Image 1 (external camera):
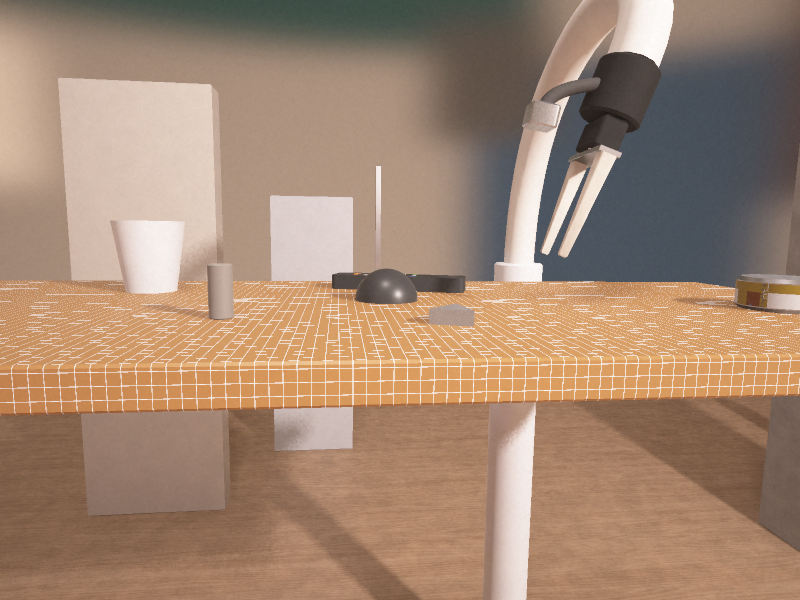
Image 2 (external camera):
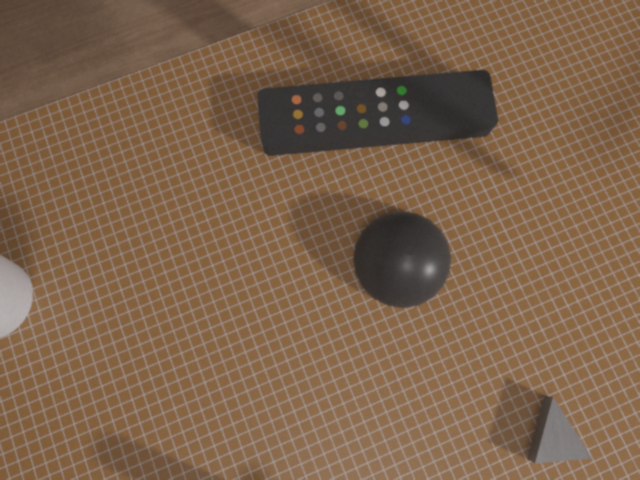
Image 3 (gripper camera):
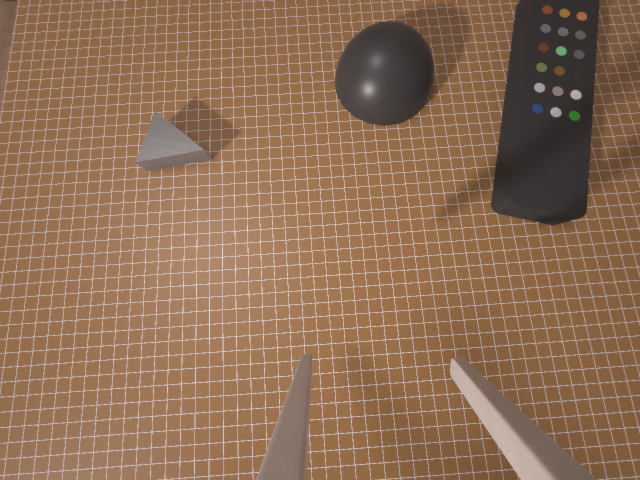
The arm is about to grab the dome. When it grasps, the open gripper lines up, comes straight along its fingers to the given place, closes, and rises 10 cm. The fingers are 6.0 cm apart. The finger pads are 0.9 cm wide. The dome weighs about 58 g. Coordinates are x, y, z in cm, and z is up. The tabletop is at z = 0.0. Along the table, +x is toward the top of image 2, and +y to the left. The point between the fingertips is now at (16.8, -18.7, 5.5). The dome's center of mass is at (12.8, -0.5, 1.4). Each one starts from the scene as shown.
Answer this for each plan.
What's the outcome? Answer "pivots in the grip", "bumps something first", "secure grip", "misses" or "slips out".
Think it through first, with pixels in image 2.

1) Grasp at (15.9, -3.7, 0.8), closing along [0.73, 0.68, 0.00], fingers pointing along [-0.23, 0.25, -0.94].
Open fingertips: (416, 188) and (474, 245)
Their height above the table: 0.8 cm
Way in: clear.
Between the pads: nothing. They close 0.7 cm to the side of it.
Answer: misses

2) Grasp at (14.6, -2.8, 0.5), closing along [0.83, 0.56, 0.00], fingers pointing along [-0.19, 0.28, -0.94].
Open fingertips: (409, 201) and (457, 266)
Their height above the table: 0.5 cm
Way in: clear.
The fingers overlap it by 1.4 cm from their tips.
They meet a corner or a slope.
That's too steep for friction to hold.
Answer: slips out
